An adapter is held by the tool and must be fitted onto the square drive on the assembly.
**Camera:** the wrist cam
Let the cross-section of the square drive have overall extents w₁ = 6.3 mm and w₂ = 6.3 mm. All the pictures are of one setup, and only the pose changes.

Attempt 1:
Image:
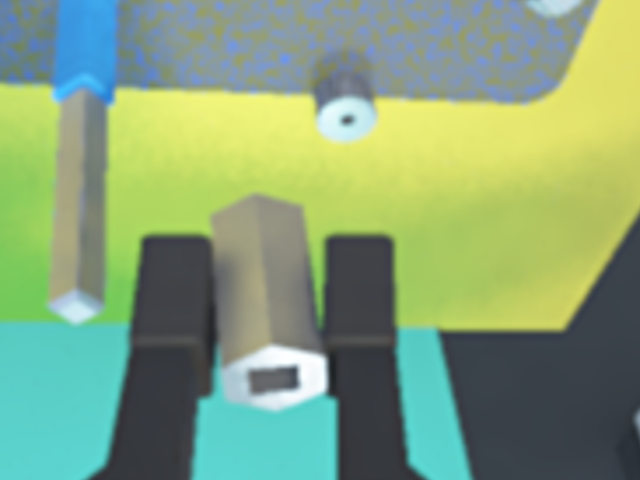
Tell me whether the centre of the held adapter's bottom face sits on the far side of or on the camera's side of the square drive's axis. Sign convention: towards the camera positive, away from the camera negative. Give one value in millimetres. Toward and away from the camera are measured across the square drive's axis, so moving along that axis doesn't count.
+21.0

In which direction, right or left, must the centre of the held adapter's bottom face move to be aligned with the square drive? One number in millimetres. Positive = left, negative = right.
+26.6

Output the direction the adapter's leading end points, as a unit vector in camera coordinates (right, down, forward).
[-0.13, -0.77, 0.62]

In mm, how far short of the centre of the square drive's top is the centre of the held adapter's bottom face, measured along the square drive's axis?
1.4 mm

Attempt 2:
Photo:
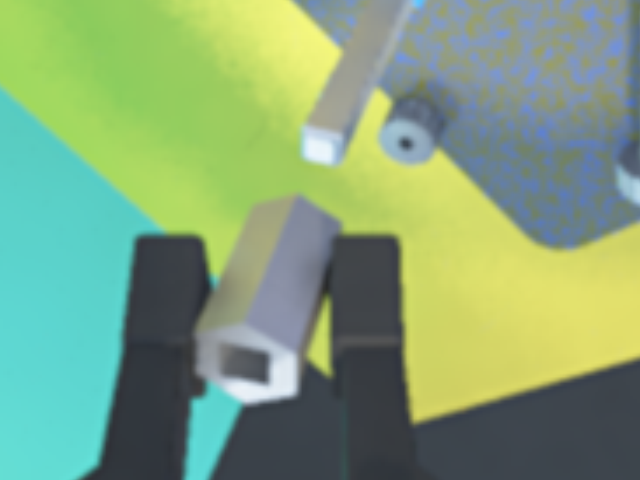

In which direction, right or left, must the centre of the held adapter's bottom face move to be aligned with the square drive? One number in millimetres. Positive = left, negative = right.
+2.1

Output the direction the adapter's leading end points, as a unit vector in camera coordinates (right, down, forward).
[0.23, -0.65, 0.72]

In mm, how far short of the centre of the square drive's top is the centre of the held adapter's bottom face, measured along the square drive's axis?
16.8 mm

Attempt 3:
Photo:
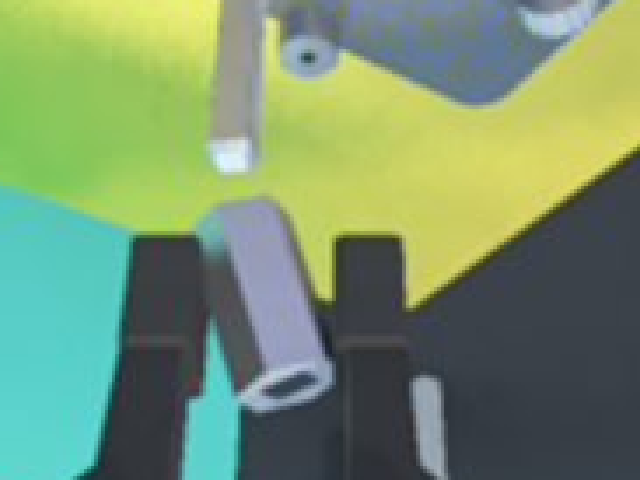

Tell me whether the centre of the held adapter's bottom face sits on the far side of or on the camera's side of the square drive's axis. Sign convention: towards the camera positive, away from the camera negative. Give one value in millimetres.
-0.2

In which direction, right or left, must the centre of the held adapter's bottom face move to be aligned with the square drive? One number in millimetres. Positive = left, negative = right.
+1.6

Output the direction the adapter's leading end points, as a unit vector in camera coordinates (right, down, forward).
[-0.31, -0.84, 0.45]

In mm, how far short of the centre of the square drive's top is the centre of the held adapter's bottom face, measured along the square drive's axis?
10.7 mm

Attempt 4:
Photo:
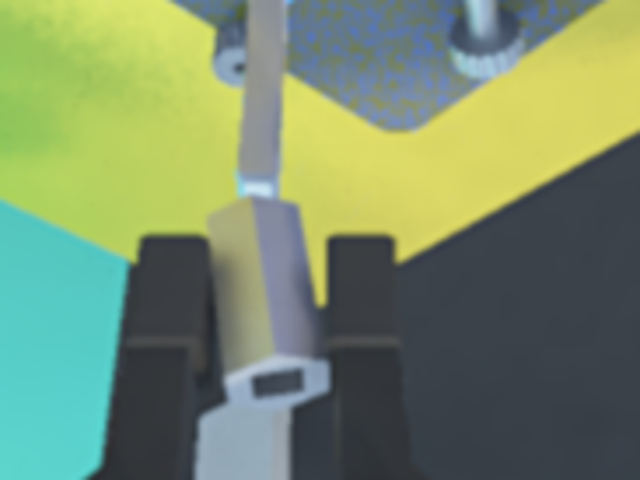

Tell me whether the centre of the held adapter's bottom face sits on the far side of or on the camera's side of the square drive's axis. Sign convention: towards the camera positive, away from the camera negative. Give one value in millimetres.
+8.6

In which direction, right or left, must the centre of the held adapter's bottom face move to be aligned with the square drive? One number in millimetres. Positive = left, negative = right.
-0.4

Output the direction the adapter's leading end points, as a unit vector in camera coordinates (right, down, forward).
[-0.17, -0.81, 0.57]

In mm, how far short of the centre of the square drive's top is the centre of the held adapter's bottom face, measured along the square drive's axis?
12.2 mm

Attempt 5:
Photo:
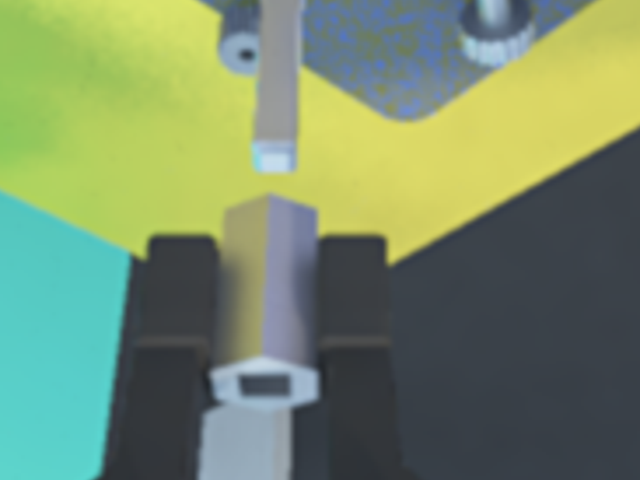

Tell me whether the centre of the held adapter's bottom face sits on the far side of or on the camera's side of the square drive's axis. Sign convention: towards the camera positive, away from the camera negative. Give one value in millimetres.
0.0

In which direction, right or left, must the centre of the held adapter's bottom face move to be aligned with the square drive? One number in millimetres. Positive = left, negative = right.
0.0

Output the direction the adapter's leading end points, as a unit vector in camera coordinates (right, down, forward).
[0.00, -0.82, 0.58]

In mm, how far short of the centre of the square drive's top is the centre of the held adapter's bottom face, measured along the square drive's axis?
11.0 mm

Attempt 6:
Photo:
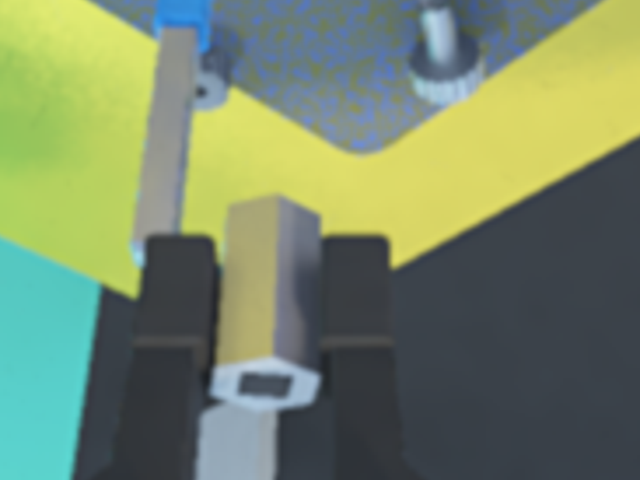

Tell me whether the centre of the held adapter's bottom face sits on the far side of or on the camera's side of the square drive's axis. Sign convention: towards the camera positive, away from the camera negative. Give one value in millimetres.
+12.0

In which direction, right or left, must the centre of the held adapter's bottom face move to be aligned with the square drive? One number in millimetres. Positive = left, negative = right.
+16.4

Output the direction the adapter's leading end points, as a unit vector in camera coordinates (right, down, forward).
[0.00, -0.82, 0.58]

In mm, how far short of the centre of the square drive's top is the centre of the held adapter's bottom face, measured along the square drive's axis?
0.1 mm

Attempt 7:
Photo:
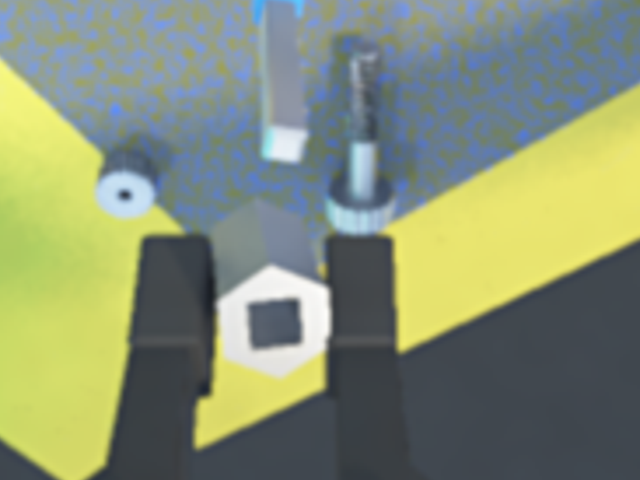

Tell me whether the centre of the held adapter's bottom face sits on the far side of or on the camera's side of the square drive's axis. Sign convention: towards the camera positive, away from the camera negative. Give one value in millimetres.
+3.3

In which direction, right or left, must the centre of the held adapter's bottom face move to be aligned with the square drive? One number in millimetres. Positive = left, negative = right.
-4.4

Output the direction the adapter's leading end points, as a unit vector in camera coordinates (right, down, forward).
[-0.15, -0.36, 0.92]

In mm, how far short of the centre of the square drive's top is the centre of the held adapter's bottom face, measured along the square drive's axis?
28.0 mm

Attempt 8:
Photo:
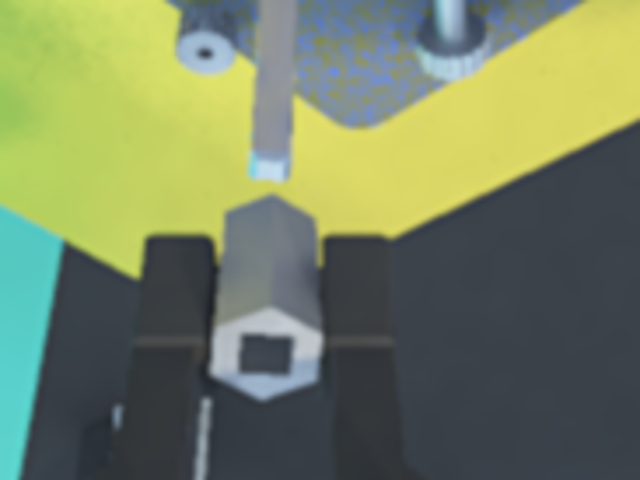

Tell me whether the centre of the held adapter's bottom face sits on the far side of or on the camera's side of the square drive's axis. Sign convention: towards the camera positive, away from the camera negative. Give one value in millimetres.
+2.0

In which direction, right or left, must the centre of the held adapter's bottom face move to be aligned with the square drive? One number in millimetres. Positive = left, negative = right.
+0.3

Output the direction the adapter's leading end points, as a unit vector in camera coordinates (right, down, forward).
[-0.04, -0.58, 0.81]

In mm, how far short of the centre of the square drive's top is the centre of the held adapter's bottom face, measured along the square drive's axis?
13.3 mm
